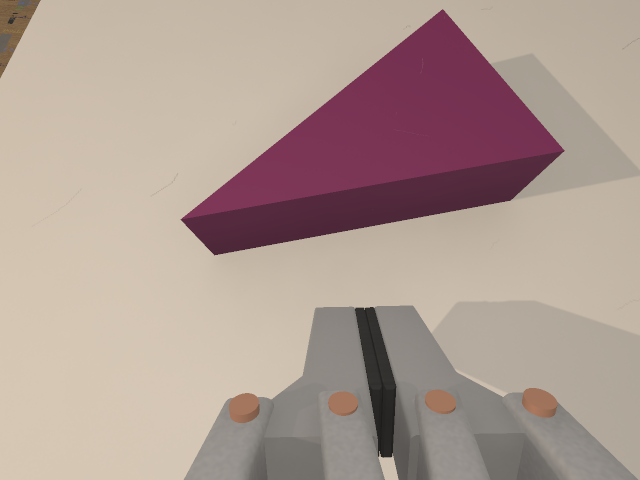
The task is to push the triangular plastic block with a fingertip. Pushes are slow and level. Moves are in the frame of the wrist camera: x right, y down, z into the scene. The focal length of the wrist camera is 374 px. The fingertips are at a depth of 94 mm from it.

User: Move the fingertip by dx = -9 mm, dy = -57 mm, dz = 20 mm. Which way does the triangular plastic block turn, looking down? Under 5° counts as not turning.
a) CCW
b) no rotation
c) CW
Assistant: c
